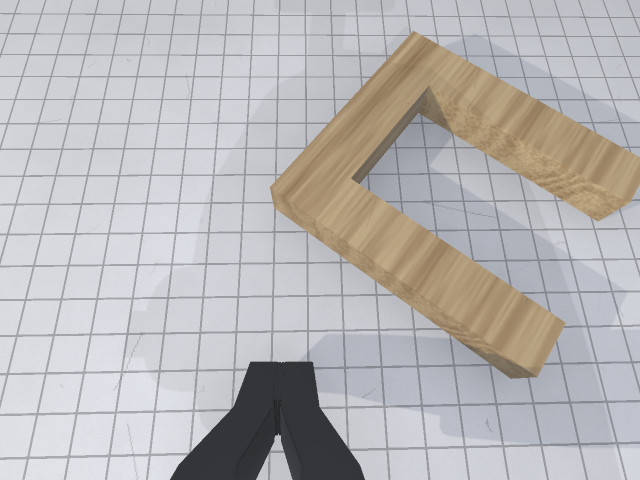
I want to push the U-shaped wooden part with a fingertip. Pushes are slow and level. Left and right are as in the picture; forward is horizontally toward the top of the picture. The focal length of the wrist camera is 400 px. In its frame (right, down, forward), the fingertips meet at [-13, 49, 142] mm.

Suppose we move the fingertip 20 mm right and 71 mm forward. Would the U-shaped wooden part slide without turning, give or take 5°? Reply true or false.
false
